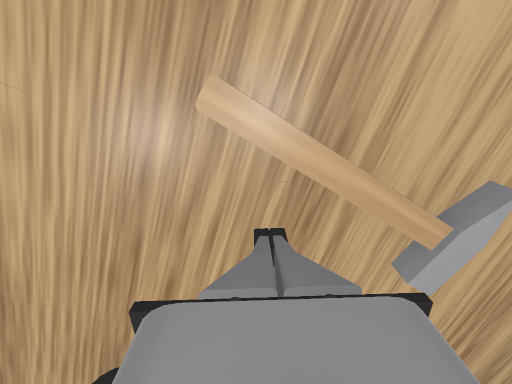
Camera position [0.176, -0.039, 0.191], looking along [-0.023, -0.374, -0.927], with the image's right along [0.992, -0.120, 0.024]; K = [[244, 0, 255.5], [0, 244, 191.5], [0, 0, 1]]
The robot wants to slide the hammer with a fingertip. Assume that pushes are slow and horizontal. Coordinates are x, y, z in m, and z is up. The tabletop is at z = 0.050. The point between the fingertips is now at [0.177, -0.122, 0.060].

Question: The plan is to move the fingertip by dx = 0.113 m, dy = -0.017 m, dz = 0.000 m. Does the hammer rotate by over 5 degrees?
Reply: Yes
